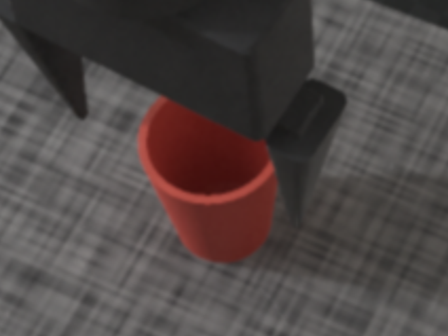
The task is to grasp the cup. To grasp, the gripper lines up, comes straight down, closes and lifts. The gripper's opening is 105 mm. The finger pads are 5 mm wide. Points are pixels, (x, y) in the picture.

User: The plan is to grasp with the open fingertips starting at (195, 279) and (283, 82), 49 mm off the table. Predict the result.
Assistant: It's held firmly, and lifts cleanly.
